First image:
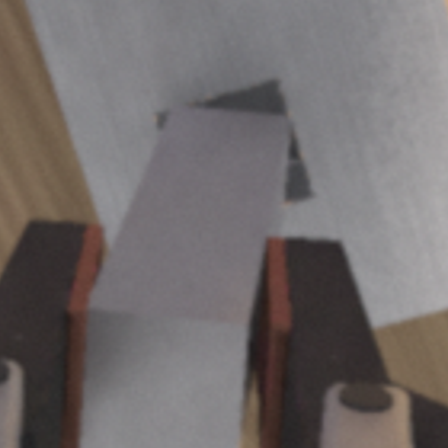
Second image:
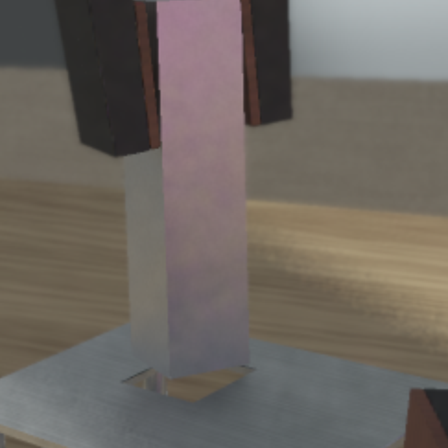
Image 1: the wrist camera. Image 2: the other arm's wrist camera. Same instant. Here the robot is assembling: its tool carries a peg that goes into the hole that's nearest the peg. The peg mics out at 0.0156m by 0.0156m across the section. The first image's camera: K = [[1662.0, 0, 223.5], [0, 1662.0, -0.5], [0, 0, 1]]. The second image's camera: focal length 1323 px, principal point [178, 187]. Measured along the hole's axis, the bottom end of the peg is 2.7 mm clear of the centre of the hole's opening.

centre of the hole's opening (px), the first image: [234, 155]
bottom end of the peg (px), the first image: [228, 166]
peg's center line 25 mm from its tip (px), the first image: [207, 237]
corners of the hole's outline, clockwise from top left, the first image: [155, 114], [277, 79], [313, 196], [193, 229]
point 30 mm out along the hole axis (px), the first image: [227, 235]
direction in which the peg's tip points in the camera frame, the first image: [0.10, -0.24, 0.97]
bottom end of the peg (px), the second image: [189, 359]
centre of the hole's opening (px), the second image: [188, 375]
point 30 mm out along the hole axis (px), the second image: [175, 214]
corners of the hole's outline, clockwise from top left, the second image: [121, 381], [184, 351], [255, 369], [193, 401]
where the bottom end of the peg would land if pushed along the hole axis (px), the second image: [190, 373]
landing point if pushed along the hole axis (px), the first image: [228, 160]
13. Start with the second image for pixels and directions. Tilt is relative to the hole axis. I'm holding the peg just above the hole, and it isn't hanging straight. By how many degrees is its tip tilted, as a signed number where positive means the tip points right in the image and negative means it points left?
-3°
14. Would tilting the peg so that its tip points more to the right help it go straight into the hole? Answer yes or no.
yes
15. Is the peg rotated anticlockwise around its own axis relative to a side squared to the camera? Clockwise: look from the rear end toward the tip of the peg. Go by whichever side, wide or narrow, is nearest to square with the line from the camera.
yes
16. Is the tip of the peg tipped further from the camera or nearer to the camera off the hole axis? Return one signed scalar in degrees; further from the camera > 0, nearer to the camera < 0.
-3
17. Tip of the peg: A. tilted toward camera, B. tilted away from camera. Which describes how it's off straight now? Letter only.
A
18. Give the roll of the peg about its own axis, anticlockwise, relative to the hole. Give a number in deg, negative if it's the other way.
-21
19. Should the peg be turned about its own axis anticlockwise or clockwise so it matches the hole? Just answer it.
anticlockwise
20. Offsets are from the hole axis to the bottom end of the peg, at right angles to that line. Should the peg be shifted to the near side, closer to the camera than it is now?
Yes
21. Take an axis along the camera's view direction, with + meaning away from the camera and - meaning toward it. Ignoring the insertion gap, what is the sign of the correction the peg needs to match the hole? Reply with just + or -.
-
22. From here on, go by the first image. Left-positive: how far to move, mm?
-0.8 mm
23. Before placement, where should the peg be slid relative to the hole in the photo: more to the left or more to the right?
It should be slid more to the right.
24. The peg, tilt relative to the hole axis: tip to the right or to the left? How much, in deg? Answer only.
4 degrees right
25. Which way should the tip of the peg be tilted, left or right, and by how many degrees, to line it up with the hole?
Left, 4 degrees
